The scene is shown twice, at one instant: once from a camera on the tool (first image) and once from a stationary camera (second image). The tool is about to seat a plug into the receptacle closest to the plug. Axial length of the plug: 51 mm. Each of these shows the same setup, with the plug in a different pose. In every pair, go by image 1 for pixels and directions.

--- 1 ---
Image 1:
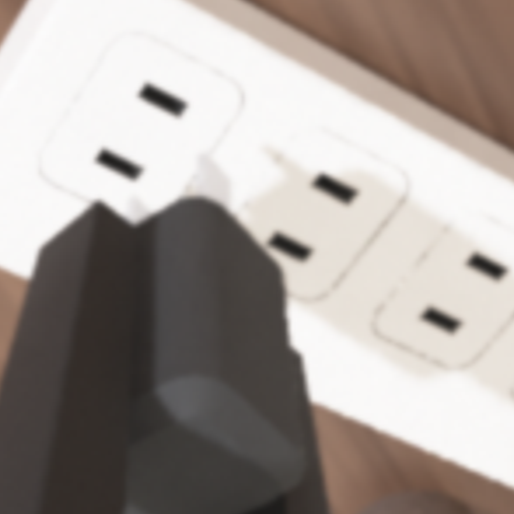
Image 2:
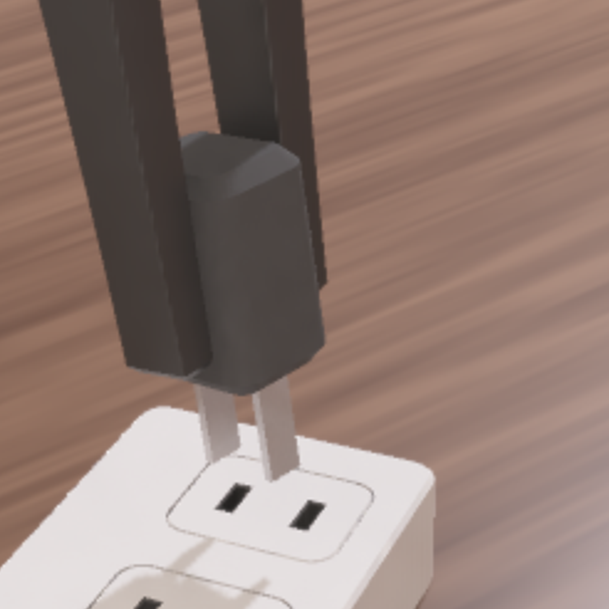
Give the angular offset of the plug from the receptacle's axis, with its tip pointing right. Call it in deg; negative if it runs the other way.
+9

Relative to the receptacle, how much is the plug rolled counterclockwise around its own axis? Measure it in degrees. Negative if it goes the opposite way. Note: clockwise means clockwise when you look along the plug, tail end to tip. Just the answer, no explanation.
-19
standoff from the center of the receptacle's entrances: 10.9 mm

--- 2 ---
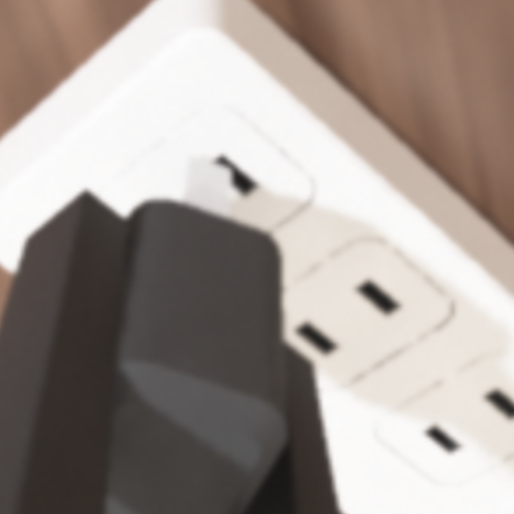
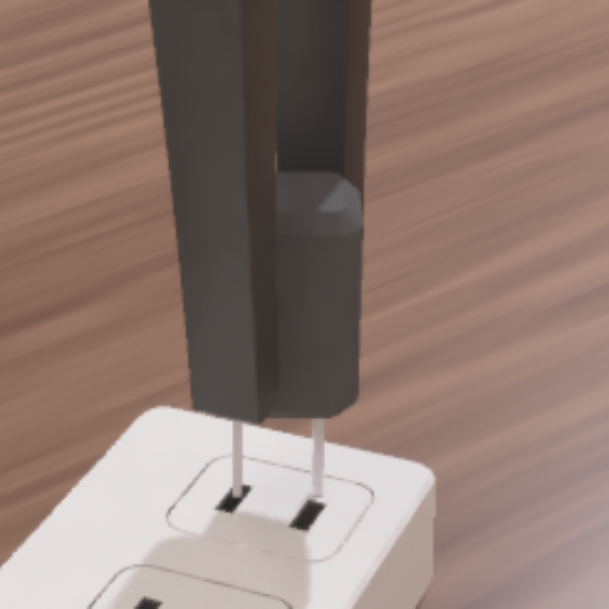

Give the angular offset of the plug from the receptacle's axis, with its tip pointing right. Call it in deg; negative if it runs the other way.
+3

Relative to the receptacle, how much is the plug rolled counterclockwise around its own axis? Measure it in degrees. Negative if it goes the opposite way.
+25
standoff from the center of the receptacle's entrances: 2.1 mm

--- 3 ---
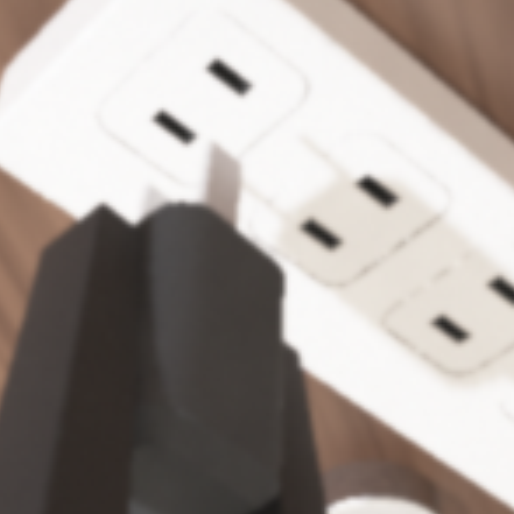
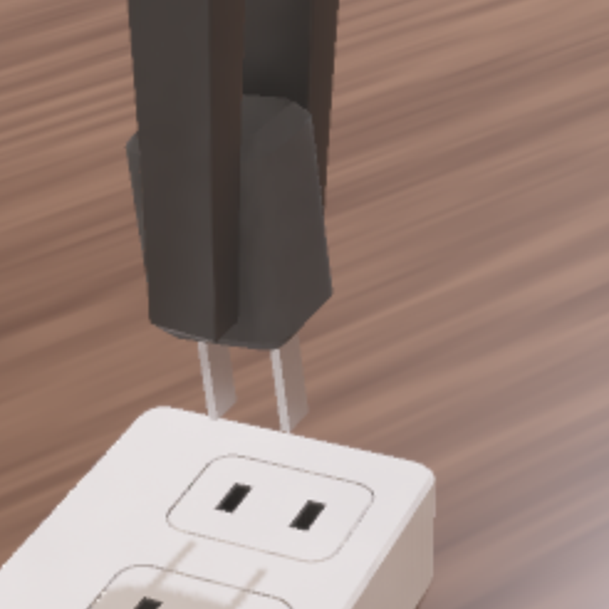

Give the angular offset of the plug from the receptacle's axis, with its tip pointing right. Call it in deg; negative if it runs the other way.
+4

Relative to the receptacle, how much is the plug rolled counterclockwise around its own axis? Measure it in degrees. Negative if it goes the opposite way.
-4
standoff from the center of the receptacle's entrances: 16.0 mm

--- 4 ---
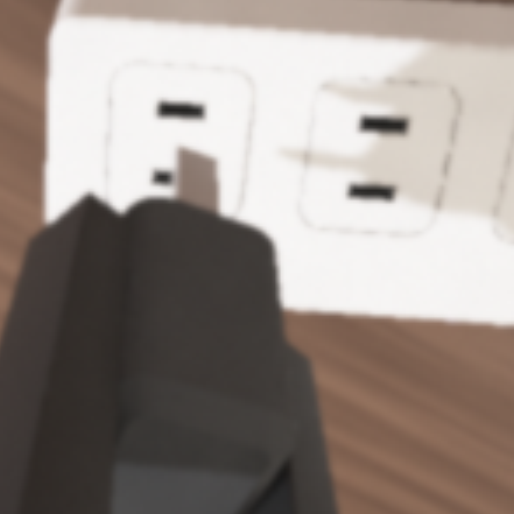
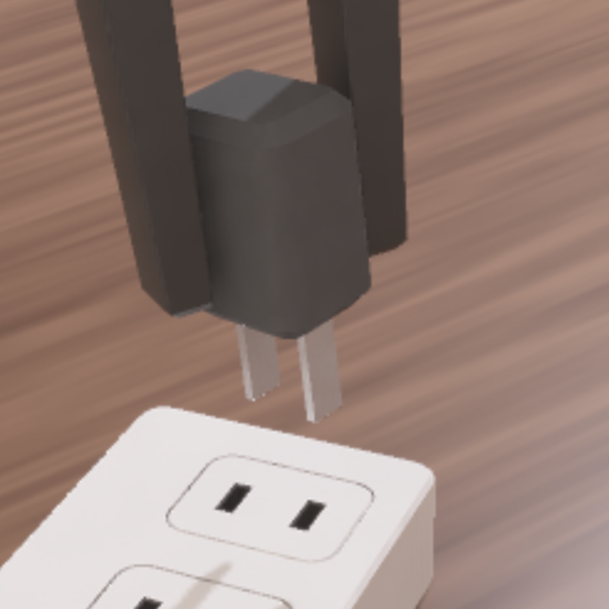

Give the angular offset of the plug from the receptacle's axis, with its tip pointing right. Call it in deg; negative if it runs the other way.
0

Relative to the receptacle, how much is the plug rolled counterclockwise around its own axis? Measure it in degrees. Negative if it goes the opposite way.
-19
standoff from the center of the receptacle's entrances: 20.0 mm
